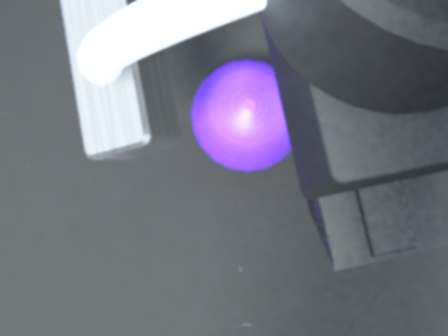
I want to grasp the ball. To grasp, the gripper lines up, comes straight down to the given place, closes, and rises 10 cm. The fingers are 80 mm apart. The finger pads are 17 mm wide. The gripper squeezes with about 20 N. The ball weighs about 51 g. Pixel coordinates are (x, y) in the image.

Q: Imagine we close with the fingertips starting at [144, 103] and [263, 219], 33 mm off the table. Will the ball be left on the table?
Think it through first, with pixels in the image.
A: Way in: clear.
The fingers overlap it by 8 mm from their tips.
They meet a corner or a slope.
That's too steep for friction to hold.
Answer: Yes
